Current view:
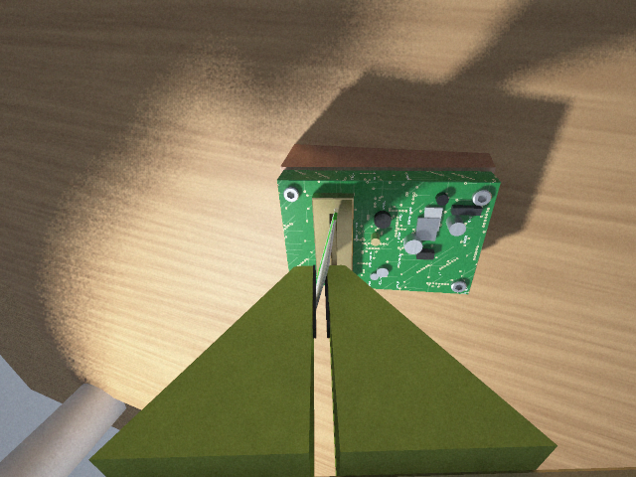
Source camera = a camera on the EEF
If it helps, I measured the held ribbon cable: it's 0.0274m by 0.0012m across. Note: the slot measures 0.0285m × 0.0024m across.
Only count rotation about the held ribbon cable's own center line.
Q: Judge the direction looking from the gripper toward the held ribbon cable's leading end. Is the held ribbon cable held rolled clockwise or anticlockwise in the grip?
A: clockwise

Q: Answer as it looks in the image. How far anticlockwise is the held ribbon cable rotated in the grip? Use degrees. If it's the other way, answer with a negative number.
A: -13

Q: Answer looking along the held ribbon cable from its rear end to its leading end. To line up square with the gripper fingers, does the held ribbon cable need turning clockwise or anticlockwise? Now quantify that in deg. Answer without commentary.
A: 13° anticlockwise

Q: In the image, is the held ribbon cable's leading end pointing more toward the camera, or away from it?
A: away
